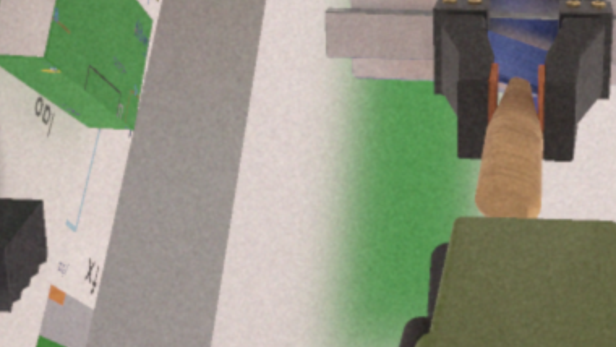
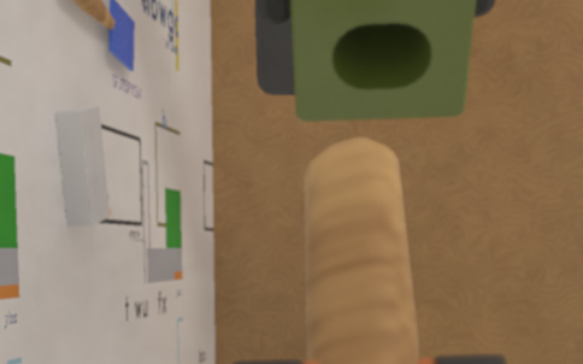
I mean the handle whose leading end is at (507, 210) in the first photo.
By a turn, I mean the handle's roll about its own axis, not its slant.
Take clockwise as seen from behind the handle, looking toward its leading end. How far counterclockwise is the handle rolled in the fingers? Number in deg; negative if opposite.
18

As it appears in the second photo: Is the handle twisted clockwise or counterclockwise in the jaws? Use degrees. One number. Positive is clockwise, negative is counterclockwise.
-18

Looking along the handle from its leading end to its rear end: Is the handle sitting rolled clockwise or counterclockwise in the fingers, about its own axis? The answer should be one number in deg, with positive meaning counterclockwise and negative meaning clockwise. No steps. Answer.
-18
